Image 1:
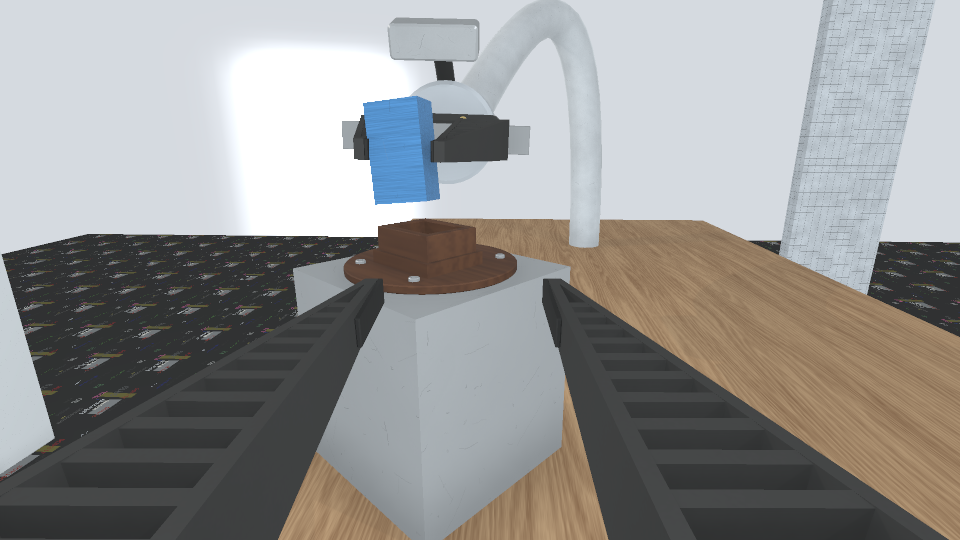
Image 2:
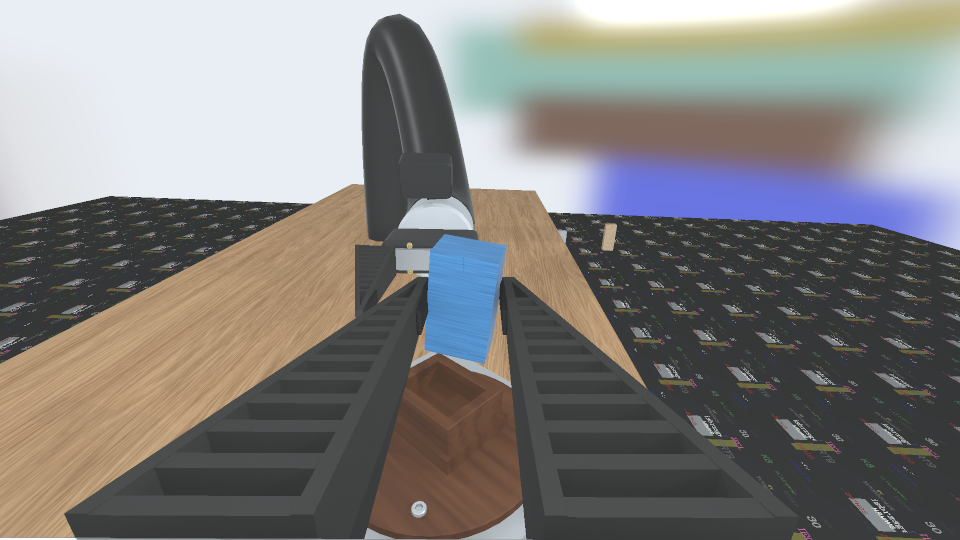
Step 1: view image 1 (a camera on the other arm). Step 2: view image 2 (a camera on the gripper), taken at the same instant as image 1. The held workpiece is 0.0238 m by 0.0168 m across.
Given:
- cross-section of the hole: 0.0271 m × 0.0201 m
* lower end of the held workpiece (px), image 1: (408, 201)
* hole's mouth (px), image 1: (426, 226)
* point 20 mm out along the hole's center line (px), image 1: (424, 182)
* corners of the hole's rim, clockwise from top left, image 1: (391, 225), (424, 220), (461, 227), (428, 233)
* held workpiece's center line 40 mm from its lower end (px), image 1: (398, 106)
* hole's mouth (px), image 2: (442, 385)
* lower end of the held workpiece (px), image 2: (459, 344)
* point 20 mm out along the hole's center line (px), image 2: (442, 340)
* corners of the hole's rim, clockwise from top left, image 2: (400, 381), (438, 360), (486, 389), (448, 415)
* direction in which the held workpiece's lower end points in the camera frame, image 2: [-0.11, 0.89, 0.45]
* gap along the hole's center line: 12.7 mm
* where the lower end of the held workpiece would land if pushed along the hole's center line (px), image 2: (459, 370)
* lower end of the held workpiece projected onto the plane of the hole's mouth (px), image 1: (409, 230)
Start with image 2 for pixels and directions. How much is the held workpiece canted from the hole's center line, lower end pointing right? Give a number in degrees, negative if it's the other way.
-4
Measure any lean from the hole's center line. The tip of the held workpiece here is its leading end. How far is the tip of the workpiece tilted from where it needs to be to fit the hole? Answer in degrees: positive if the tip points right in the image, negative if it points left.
-4°
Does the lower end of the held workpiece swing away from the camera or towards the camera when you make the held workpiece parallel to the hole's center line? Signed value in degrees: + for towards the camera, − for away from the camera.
+5
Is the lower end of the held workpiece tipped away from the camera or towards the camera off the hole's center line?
away
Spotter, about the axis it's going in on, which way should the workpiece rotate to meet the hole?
Clockwise
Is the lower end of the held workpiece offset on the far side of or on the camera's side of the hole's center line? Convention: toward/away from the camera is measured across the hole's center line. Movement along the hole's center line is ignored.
far side
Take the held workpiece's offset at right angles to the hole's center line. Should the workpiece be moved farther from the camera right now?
No
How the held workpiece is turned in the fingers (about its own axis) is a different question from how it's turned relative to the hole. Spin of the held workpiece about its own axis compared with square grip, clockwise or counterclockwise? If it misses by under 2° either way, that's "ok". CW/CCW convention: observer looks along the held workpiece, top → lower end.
clockwise
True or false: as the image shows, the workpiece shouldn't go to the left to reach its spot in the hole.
False
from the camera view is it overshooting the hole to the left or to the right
to the right
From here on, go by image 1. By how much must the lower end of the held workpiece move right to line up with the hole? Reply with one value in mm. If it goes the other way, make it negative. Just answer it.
+7.5
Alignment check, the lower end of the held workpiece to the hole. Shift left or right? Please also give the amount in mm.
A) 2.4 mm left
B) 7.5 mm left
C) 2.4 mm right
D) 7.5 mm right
D
